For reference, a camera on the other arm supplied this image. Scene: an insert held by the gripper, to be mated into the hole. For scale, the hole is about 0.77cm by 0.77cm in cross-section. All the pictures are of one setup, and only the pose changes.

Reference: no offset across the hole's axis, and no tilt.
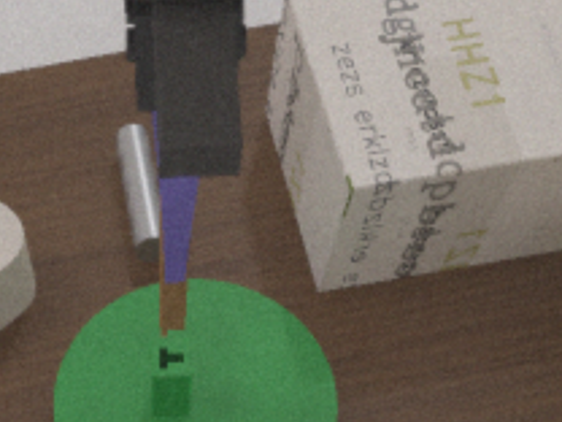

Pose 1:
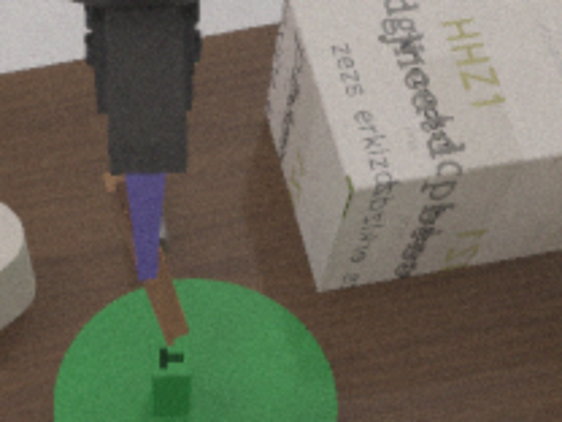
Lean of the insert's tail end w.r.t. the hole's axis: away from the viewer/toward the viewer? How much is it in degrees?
away, 9°
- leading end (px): (177, 333)
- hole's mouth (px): (171, 357)
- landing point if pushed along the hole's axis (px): (176, 361)

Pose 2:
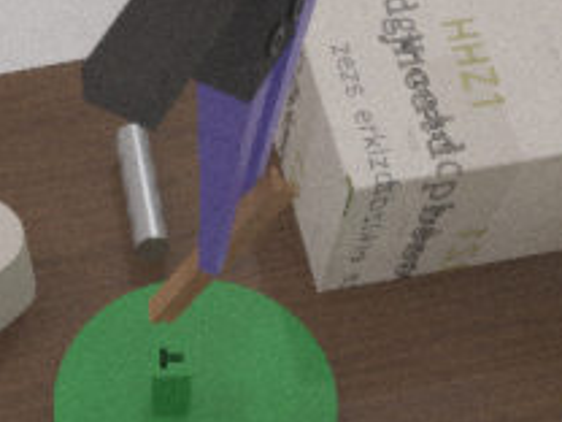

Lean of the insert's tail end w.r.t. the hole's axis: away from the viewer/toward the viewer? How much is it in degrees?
away, 5°
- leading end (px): (159, 316)
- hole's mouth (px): (171, 357)
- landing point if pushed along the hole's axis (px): (159, 363)
